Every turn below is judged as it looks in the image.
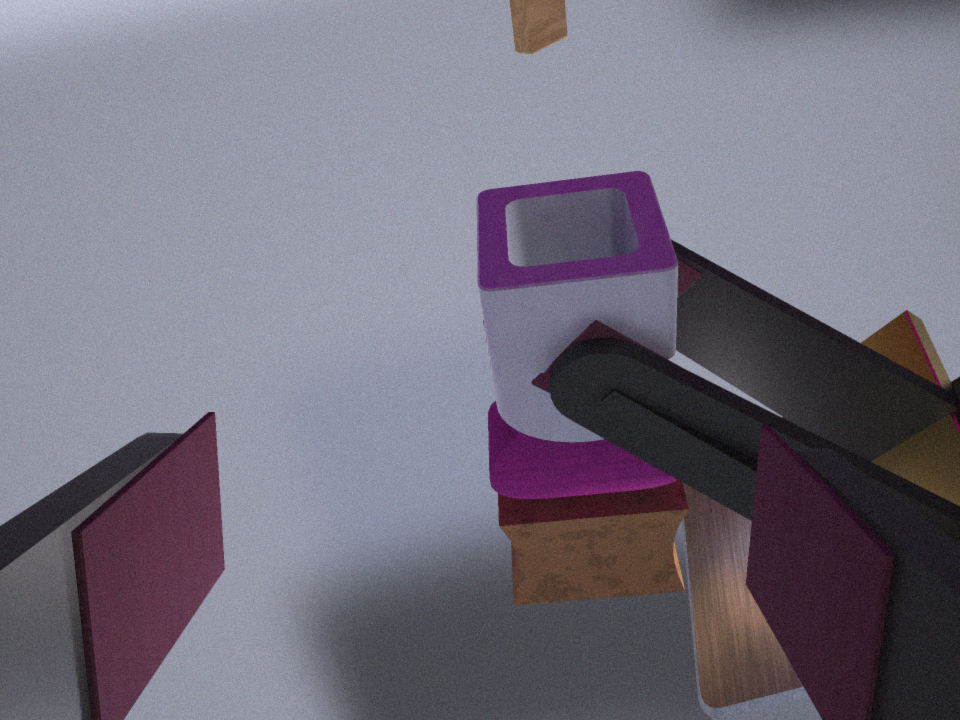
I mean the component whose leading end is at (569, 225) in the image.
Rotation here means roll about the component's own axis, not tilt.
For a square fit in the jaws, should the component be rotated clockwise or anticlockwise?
clockwise
